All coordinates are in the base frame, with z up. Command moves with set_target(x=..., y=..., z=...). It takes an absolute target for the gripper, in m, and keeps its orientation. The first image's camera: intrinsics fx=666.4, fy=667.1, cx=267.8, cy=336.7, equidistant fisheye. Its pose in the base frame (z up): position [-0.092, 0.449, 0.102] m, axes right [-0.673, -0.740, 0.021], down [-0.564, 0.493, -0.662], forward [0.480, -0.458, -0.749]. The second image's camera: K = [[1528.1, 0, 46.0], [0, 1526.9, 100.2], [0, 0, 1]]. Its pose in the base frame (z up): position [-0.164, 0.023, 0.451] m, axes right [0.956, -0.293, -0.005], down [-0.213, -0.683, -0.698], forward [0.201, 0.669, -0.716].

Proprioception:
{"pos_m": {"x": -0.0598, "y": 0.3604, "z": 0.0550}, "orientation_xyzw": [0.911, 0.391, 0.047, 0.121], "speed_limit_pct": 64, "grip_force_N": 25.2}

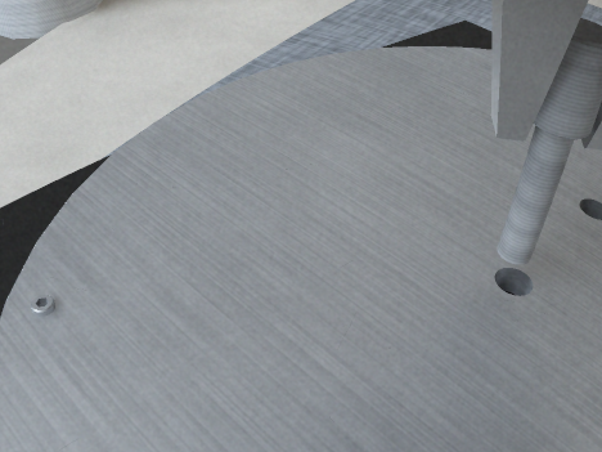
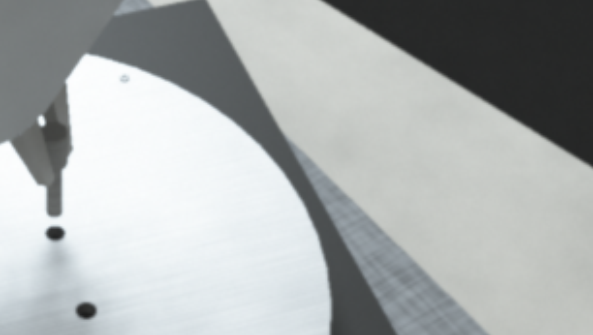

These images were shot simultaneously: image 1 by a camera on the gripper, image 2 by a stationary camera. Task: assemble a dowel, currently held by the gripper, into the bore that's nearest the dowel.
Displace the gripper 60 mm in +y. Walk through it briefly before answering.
Now at {"x": -0.0598, "y": 0.3604, "z": 0.0550}
Move by {"x": 0.0000, "y": 0.0600, "z": 0.0000}
x: -0.0598 + 0.0000 = -0.0598
y: 0.3604 + 0.0600 = 0.4204
z: 0.0550 + 0.0000 = 0.0550
Answer: set_target(x=-0.0598, y=0.4204, z=0.0550)
